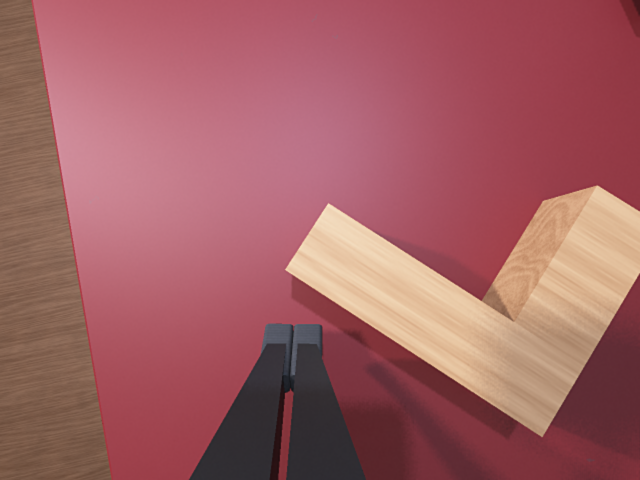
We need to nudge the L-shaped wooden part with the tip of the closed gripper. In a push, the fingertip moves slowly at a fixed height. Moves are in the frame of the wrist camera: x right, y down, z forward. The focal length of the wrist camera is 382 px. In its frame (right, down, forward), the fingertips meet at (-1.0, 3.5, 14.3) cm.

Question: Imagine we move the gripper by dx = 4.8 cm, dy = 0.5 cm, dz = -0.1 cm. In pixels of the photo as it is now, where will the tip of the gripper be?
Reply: (422, 347)

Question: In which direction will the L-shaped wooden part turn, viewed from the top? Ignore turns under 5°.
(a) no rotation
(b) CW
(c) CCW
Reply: a
